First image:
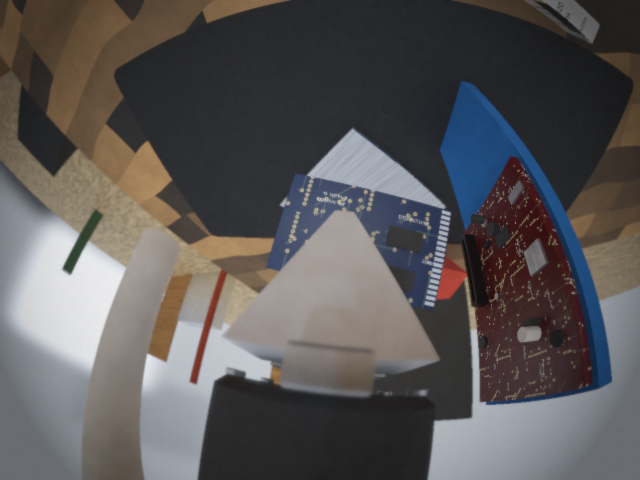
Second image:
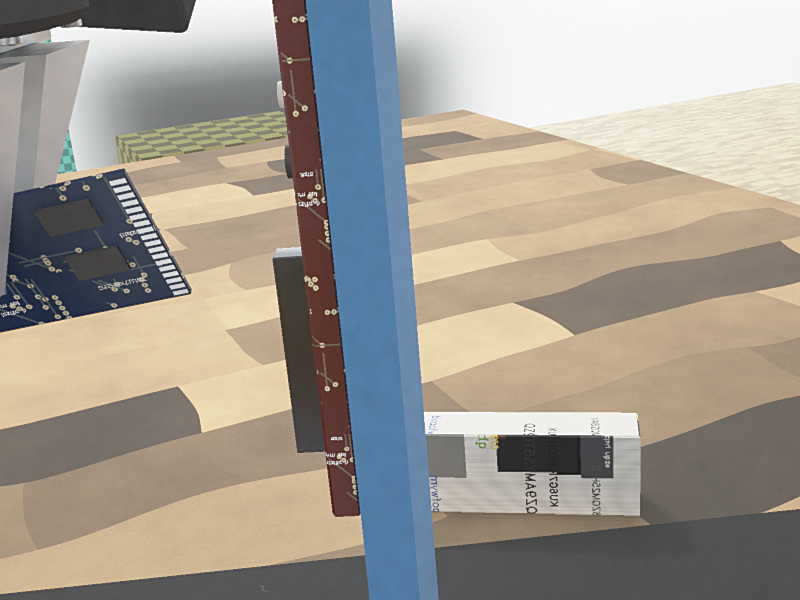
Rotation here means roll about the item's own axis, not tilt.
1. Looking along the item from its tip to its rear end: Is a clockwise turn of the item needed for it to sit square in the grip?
Yes
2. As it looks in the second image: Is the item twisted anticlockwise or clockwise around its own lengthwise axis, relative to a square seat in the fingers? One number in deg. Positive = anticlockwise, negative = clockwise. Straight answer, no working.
24
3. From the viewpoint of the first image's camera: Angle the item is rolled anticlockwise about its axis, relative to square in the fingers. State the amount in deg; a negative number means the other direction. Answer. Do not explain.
-24
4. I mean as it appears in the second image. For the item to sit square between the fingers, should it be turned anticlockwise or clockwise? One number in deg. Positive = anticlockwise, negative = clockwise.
-24
